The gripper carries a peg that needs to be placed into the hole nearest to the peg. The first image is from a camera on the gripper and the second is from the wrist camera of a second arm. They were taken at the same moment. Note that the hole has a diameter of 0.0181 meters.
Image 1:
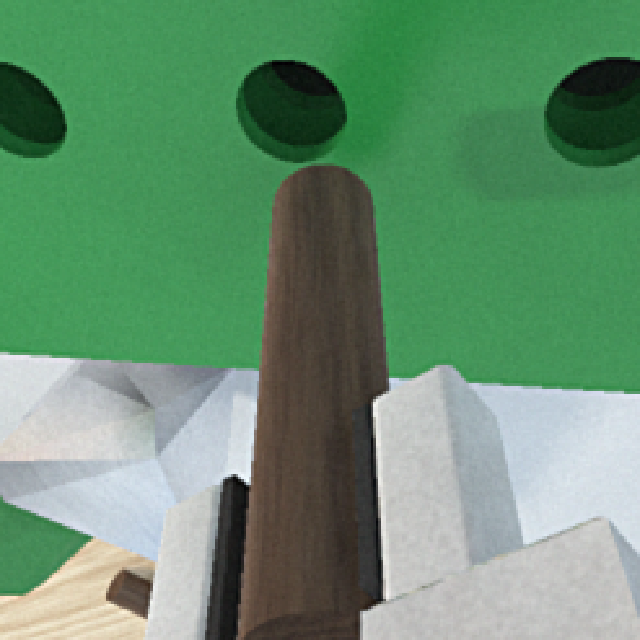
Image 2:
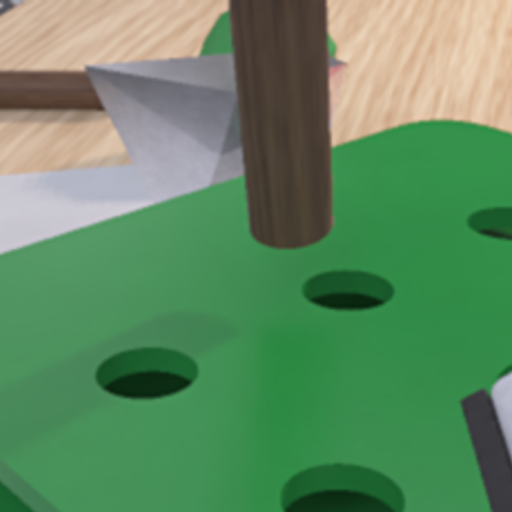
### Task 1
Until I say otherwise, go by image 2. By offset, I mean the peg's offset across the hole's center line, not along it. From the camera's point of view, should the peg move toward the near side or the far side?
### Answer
Toward the near side.
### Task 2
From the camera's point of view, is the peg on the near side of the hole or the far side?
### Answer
The far side.
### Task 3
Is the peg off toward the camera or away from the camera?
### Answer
away from the camera
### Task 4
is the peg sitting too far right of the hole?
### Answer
no
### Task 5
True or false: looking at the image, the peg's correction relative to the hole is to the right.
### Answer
True
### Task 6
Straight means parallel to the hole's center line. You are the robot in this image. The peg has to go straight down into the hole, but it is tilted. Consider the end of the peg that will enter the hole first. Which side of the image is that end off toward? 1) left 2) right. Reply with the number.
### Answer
2
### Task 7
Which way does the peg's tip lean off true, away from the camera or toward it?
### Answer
Away
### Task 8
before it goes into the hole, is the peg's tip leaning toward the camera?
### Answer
no
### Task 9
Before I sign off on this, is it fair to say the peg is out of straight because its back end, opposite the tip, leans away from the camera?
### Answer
No
